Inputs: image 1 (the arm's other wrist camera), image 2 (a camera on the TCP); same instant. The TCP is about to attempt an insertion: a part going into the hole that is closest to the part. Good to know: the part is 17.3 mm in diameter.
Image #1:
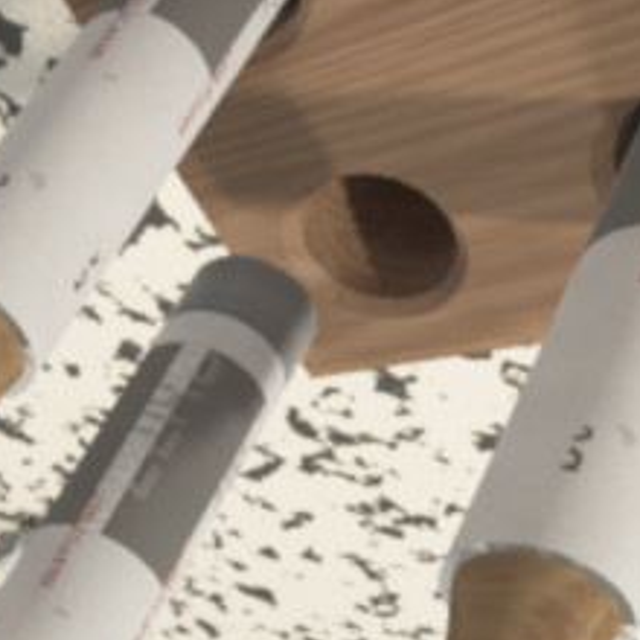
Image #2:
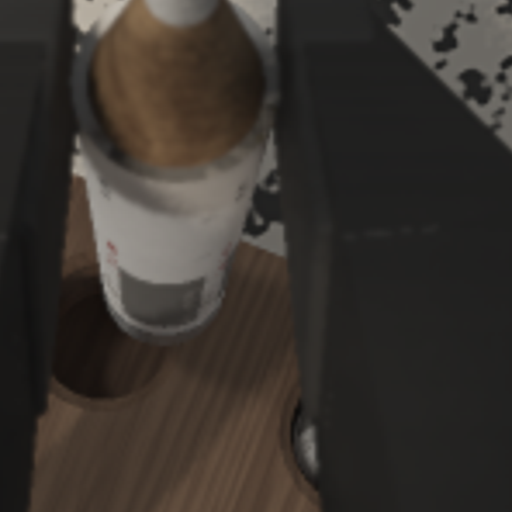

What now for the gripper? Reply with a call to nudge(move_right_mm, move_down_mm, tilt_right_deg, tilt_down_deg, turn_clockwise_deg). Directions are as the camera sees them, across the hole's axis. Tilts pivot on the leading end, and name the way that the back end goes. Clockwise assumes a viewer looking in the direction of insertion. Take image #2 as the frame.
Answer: nudge(-9.0, 3.4, 0, 0, 0)
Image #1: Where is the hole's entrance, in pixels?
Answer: (371, 248)
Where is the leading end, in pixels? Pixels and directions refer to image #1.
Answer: (255, 302)
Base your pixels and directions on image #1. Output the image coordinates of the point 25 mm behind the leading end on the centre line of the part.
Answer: (174, 441)
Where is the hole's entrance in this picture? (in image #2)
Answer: (104, 328)
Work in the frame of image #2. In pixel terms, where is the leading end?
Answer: (163, 285)
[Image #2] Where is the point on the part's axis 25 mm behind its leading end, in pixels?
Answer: (166, 248)
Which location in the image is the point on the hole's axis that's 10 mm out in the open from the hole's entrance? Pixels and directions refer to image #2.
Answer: (102, 317)
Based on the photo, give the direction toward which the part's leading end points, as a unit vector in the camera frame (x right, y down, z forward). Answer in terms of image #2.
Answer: [-0.02, 0.39, 0.92]
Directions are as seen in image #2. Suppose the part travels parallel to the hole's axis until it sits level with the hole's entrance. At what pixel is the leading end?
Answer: (162, 305)
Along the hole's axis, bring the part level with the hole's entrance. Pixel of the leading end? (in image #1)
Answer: (304, 217)
